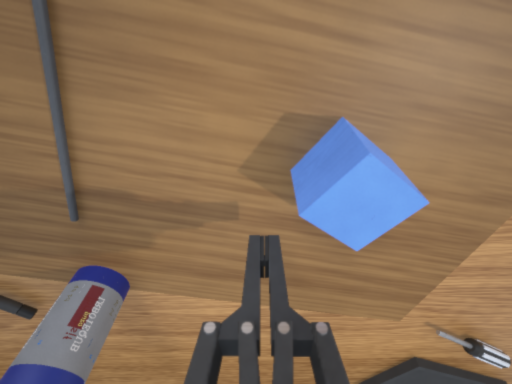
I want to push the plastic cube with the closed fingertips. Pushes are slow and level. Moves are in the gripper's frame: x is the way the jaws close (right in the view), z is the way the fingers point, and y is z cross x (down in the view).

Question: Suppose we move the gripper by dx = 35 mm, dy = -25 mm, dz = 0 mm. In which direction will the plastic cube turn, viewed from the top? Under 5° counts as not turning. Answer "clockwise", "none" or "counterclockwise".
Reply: none

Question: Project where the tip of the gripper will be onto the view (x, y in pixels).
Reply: (328, 211)

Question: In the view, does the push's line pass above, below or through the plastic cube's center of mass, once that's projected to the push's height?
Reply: Through it

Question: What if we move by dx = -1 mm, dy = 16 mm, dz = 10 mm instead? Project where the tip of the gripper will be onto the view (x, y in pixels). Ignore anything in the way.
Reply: (262, 249)

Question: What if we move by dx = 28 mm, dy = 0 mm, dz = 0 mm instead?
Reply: (310, 244)

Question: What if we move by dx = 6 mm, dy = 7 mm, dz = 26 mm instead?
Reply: (272, 223)
